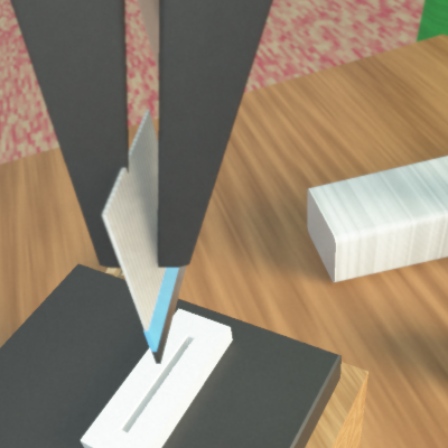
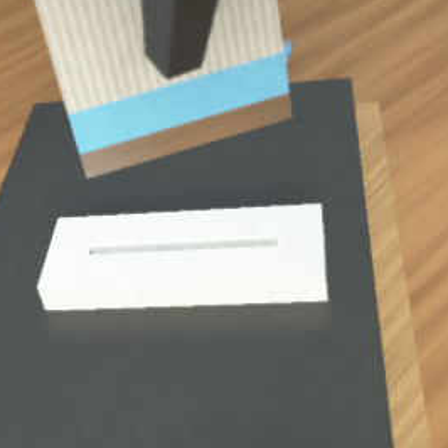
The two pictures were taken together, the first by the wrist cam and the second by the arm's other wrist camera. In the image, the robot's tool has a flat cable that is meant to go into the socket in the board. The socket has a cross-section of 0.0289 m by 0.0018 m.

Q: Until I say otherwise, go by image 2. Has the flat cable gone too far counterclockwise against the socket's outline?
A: Yes

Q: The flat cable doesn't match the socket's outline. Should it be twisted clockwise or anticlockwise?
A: clockwise

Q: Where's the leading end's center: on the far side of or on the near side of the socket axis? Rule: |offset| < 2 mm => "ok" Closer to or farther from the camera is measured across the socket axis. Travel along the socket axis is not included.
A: near side

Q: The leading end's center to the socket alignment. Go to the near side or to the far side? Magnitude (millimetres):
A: far side, 6 mm

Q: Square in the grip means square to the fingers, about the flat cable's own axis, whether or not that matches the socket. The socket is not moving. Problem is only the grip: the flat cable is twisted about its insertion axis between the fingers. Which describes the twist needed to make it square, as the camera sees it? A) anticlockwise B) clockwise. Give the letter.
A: A

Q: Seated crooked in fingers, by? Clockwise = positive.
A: +14°
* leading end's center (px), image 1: (173, 308)
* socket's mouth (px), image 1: (158, 381)
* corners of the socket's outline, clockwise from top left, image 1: (187, 335), (193, 337), (126, 432), (120, 429)
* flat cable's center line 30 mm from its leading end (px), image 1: (138, 191)
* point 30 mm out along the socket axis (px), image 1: (130, 294)
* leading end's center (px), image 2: (189, 145)
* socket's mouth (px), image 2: (181, 244)
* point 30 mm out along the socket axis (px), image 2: (144, 80)
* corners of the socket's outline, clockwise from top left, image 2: (90, 245), (277, 236), (277, 244), (88, 253)
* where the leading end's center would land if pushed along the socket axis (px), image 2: (214, 268)
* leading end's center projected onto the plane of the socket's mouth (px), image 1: (189, 371)

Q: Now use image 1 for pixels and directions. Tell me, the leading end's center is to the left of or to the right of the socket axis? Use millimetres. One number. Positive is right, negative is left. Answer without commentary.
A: 7

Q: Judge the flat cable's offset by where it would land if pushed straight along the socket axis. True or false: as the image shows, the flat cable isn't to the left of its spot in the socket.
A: True
